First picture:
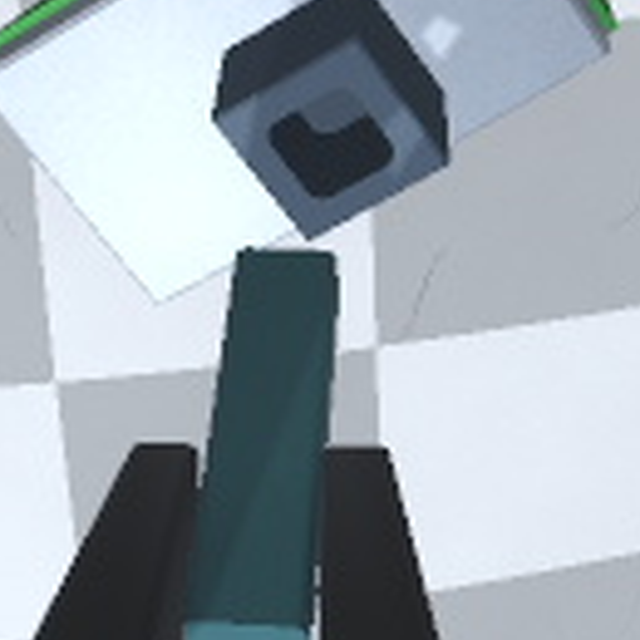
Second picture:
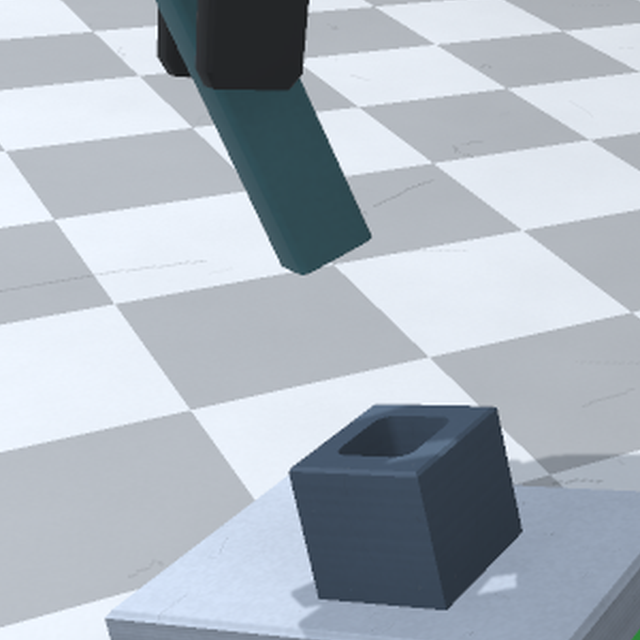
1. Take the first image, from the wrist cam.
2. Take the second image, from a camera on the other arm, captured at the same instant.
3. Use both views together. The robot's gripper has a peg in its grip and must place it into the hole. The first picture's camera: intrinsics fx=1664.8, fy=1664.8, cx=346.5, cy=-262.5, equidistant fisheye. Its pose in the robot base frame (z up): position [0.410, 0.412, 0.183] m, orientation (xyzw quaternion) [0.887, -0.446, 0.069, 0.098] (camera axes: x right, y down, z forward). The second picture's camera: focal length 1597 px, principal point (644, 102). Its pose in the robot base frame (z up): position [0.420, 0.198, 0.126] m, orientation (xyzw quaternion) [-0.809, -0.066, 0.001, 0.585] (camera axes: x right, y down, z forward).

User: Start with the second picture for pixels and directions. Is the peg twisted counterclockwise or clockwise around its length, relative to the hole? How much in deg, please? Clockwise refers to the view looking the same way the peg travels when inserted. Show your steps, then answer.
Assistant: Across its tip, its midline runs from (291, 270) to (361, 232)
Matched to the hole, that would run from (304, 270) to (347, 232)
So it's rolled about 34° clockwise
Answer: clockwise, 34°

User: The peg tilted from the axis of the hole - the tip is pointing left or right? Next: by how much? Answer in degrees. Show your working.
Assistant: Tip at (326, 251)
10 mm back along its center line: (289, 171)
If it were straight, that would be at (307, 164)
The difference has a component of 18.8 px left
At about 9.4 px/mm, that's 18.8 / 9.4 = 2.0 mm
Its rear end leans asin(2.0 / 10) = 12° that way, so its tip points right
Answer: right, 12°

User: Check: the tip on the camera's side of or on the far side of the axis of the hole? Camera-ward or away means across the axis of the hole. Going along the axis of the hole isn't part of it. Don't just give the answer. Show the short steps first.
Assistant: The second picture: tip at (326, 251), hole at (394, 435)
The first picture: tip at (287, 284), hole at (331, 144)
Let g be the gap along the axis, d the offset away from the second picture's camera, and s the offset to the right in the second picture
s ≈ -2.8 mm
In the second picture it looks 21.3 mm out along the axis: 0.93 g + 0.37 d = 21.3
In the first picture it looks -3.2 mm across the axis (right is positive): -0.97 d + 0.26 s = -3.2
Solving: g = 21.9 mm, d = 2.5 mm
Answer: far side

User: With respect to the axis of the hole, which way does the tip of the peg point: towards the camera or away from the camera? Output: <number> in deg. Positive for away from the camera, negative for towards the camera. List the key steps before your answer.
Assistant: If it were straight, the peg would be seen about 75° from end-on
It's seen about 74° from end-on
Its rear end leans 75 - 74 = 1° towards the camera, so its tip points away from the camera
Answer: 1

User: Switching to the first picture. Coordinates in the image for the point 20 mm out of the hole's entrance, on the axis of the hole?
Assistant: (325, 255)

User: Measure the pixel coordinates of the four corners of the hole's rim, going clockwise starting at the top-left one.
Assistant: (259, 131), (345, 81), (402, 157), (317, 205)

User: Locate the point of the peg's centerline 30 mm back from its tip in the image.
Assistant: (256, 563)

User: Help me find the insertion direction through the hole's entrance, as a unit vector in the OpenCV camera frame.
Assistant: [0.02, -0.26, 0.96]

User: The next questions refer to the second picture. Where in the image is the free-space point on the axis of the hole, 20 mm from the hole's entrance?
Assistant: (356, 267)

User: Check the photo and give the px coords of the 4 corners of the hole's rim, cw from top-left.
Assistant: (331, 454), (382, 415), (455, 417), (407, 457)

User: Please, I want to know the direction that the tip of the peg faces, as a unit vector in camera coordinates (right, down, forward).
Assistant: [0.35, 0.90, 0.27]

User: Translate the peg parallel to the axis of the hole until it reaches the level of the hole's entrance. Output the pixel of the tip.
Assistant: (367, 434)

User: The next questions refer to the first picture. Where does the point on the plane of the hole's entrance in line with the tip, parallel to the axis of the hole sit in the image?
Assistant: (298, 161)

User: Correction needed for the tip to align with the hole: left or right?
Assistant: right

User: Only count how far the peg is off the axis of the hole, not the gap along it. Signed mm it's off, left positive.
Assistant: 3.1 mm

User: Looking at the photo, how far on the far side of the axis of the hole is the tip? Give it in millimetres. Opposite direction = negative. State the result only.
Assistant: 2.1
